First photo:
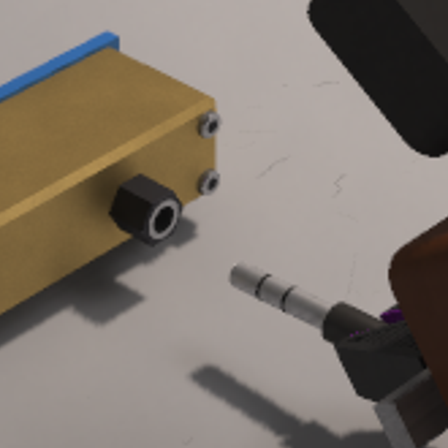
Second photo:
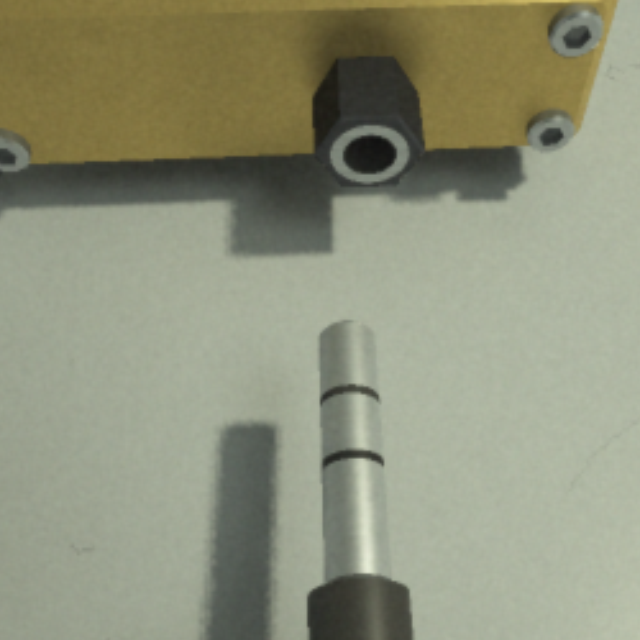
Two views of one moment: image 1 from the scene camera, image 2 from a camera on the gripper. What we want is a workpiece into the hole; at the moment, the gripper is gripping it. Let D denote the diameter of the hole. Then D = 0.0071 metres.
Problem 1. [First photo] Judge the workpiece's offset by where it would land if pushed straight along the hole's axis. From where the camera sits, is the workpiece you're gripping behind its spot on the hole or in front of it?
In front

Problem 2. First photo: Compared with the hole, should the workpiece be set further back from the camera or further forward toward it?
Further back

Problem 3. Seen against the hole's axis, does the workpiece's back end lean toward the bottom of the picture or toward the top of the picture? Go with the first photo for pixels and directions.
up
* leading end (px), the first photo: (236, 272)
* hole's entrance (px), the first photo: (163, 219)
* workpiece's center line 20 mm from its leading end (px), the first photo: (301, 305)
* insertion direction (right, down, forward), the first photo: [-0.70, -0.42, 0.58]
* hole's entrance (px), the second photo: (369, 154)
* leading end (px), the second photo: (346, 331)
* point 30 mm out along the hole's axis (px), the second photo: (383, 352)
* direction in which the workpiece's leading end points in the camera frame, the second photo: [-0.06, -0.84, 0.55]
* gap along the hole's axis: 27 mm
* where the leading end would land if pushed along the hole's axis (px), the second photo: (338, 156)
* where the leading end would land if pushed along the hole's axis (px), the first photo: (151, 226)
